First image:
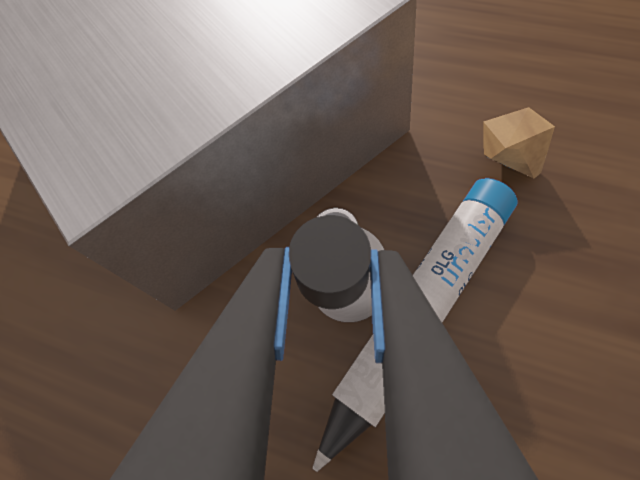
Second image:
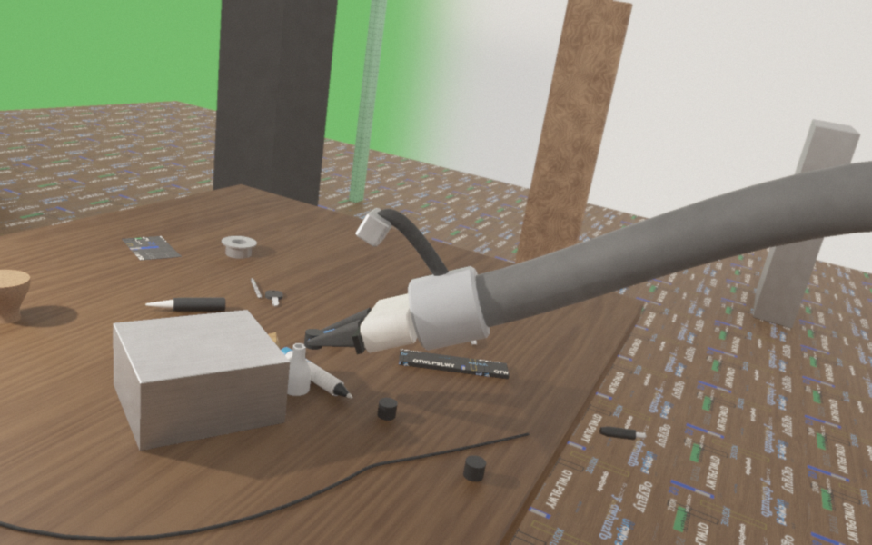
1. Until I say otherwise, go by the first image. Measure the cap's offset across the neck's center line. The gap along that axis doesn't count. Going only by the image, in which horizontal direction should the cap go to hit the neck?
Rightward

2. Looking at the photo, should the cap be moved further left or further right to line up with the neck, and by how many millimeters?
Further right, 4 mm

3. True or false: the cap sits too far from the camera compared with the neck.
False

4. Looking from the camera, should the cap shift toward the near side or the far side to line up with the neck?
Far side

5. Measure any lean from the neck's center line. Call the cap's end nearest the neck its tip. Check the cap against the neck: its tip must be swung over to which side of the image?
Right

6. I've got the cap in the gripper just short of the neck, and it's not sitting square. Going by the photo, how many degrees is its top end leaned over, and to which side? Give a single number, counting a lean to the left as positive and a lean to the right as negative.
-4°
